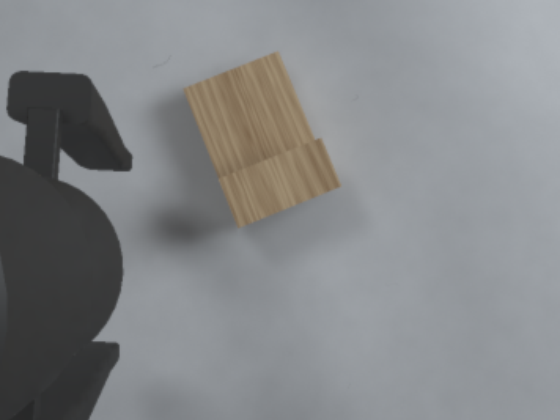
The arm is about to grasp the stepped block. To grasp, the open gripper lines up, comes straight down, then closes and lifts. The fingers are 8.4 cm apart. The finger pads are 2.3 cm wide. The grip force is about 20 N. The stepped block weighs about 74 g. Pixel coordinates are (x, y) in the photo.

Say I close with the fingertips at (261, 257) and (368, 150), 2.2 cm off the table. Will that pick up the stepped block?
No.
